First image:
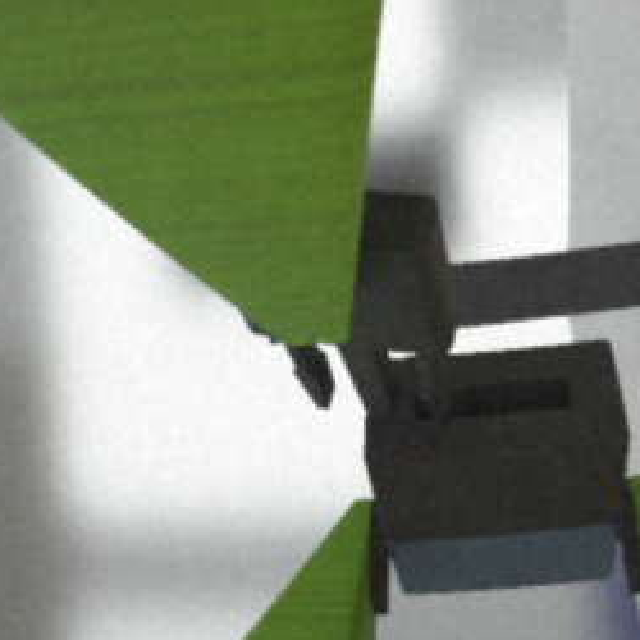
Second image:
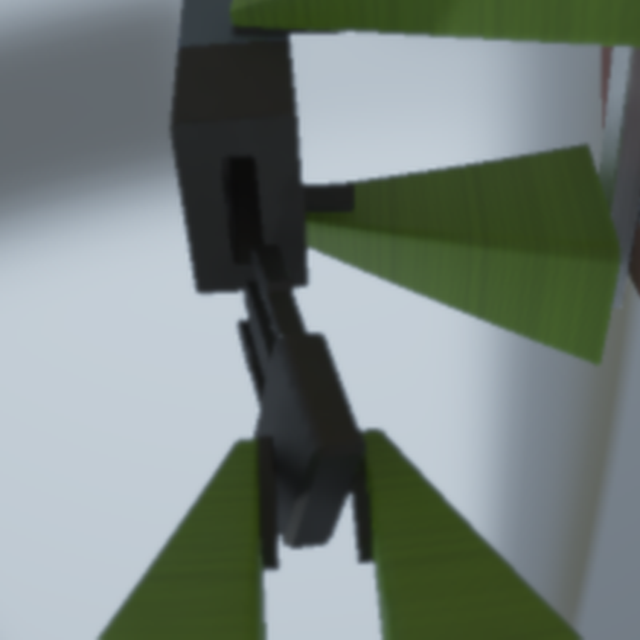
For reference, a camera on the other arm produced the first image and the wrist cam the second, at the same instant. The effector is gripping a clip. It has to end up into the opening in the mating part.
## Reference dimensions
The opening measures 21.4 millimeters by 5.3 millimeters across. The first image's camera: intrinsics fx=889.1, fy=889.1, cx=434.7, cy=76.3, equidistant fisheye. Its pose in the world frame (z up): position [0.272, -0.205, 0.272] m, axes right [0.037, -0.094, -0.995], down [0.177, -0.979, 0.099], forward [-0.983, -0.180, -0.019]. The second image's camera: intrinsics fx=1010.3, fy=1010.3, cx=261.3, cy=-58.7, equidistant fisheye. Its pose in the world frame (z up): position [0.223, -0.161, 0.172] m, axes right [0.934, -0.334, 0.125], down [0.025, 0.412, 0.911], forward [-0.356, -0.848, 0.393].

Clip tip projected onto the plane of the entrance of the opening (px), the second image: (256, 279)
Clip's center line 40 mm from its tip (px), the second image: (321, 495)
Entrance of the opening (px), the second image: (243, 212)
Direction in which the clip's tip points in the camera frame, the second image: [-0.21, -0.43, 0.88]
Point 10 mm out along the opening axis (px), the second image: (244, 256)
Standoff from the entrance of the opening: 1.8 mm

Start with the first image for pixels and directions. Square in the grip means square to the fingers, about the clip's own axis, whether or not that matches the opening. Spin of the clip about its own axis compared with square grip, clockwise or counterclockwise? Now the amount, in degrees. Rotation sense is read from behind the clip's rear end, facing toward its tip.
Clockwise, 13°
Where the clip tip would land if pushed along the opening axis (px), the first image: (386, 411)
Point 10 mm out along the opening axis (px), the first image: (488, 351)
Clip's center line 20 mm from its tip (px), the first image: (353, 326)
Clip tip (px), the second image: (256, 287)

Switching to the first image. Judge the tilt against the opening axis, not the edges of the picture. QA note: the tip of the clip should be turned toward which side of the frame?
Left

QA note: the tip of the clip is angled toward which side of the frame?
Right
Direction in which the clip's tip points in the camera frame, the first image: [0.13, 0.73, 0.67]

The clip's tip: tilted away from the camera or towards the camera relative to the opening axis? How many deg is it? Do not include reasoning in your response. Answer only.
Away, 10°

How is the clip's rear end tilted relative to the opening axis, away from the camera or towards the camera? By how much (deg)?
Towards, 10°
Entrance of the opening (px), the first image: (492, 399)
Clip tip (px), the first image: (384, 403)
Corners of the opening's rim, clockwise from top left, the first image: (412, 390), (570, 376), (575, 407), (412, 421)

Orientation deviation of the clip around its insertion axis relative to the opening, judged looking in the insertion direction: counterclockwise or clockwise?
clockwise
